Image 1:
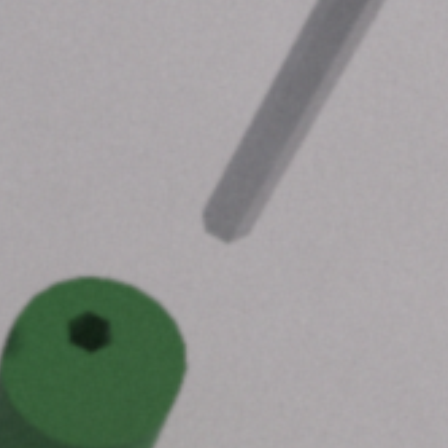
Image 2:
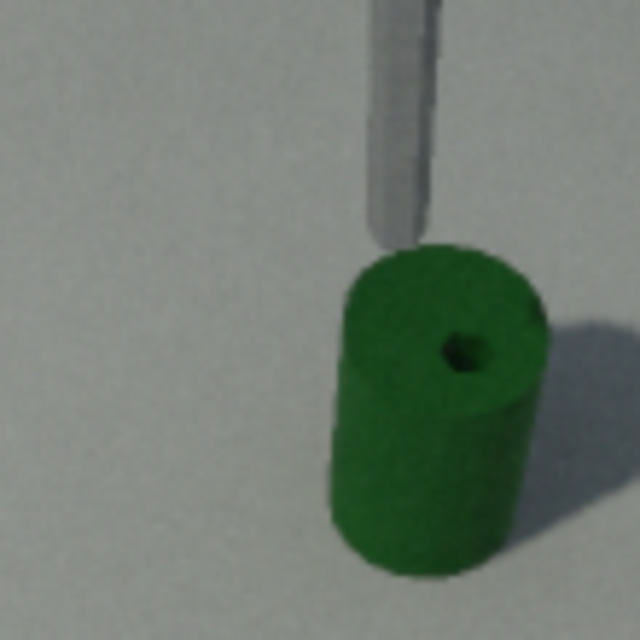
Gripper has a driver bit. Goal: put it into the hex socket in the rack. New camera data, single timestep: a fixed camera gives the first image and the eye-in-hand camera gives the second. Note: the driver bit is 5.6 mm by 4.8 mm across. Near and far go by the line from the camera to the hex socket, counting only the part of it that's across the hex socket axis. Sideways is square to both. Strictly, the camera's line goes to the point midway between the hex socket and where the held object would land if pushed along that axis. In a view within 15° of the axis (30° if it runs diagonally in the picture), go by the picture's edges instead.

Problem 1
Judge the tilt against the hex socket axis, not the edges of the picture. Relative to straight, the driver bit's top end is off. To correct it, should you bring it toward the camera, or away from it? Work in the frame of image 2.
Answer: away
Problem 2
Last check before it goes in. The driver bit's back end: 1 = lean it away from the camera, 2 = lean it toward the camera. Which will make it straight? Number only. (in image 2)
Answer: 1
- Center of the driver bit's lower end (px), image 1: (224, 225)
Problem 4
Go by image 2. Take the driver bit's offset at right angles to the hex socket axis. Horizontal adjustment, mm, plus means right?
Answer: 8.3 mm
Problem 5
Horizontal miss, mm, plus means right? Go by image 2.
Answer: -8.3 mm
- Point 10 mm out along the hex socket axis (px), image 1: (103, 292)
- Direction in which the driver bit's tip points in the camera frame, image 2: [0.00, 0.47, 0.88]
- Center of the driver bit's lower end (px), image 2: (397, 230)
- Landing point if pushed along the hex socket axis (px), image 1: (179, 327)
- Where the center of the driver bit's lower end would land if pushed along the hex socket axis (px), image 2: (379, 395)
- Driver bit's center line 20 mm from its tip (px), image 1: (291, 106)
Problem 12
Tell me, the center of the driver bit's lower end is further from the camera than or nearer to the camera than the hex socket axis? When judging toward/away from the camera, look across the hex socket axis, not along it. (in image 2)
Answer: Nearer
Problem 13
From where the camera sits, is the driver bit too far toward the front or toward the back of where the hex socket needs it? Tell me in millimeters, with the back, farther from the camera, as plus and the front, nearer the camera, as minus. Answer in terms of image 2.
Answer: -7.0 mm
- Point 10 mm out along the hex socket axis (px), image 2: (477, 288)
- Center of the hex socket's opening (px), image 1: (89, 332)
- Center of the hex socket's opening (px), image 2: (467, 352)
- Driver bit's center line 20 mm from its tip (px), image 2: (401, 99)
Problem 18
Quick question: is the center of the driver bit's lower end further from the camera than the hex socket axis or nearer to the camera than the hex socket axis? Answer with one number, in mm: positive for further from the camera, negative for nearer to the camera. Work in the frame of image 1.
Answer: 4.9
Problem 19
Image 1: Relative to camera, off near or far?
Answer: Far
